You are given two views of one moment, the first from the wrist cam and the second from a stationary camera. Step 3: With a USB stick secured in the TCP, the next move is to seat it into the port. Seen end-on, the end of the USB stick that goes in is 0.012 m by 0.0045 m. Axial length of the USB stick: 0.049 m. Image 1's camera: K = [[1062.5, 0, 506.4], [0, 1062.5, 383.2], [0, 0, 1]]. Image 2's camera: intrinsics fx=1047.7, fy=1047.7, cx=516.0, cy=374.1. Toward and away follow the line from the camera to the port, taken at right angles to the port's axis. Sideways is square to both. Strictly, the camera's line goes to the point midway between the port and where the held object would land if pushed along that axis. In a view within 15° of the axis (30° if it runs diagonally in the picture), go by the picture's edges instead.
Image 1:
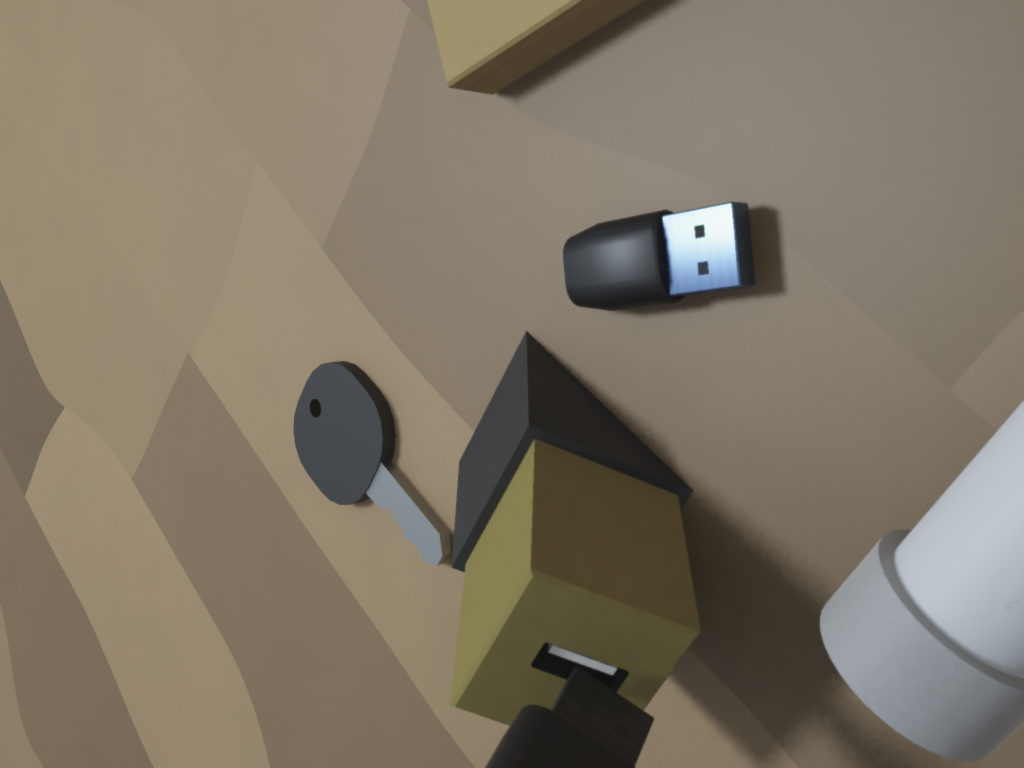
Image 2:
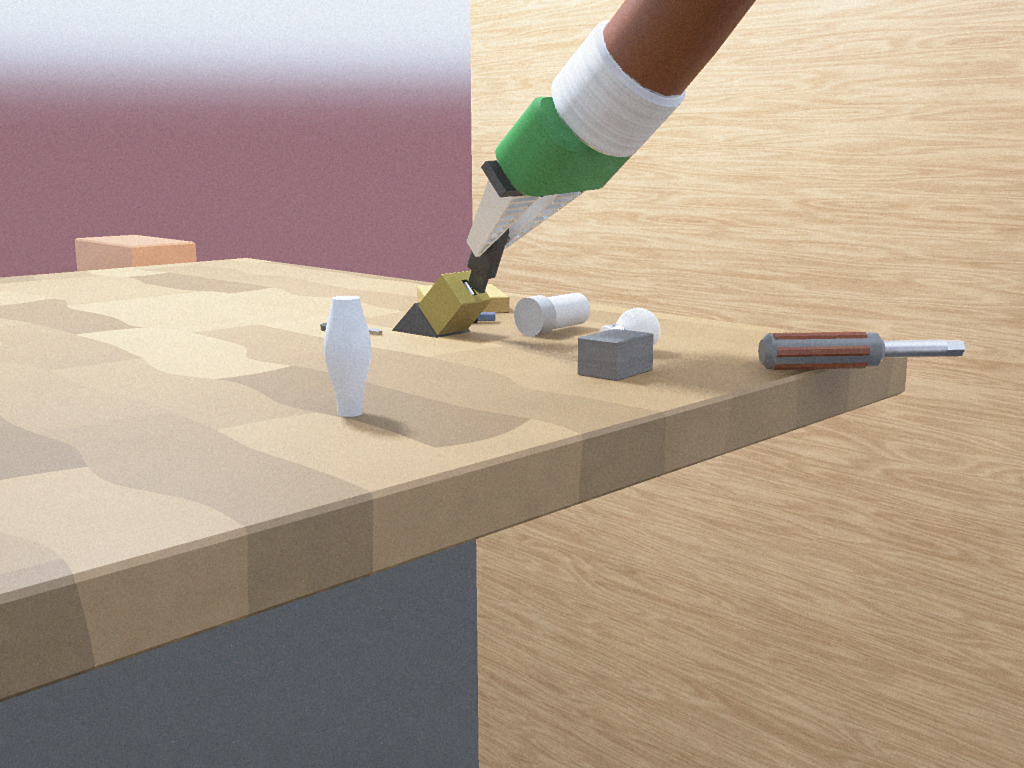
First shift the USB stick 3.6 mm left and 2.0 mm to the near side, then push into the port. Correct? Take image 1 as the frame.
Not yet. Swing the USB stick's rear end 20° right and 7° to the far side, pivoting on its tip. Then make that move, and slide it straight in.

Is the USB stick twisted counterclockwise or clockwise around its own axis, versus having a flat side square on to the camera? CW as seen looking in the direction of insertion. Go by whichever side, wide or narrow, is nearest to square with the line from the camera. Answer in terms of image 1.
Clockwise
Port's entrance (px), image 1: [580, 669]
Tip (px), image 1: [608, 701]
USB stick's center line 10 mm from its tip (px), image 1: [584, 752]
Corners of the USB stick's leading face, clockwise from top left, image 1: [577, 664], [655, 717], [639, 737], [563, 685]
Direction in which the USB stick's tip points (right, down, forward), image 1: [0.38, -0.38, 0.84]
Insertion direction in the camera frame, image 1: [0.04, -0.50, 0.86]
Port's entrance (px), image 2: [469, 287]
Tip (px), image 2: [475, 288]
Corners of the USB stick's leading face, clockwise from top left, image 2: [466, 284], [472, 283], [484, 293], [479, 294]
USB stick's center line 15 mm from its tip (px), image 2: [482, 267]
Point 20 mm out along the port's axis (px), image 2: [486, 266]
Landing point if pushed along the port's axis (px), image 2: [472, 292]
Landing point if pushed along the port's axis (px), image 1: [607, 679]

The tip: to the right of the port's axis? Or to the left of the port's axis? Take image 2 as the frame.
Right

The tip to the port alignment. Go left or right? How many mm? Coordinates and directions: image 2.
3.6 mm left
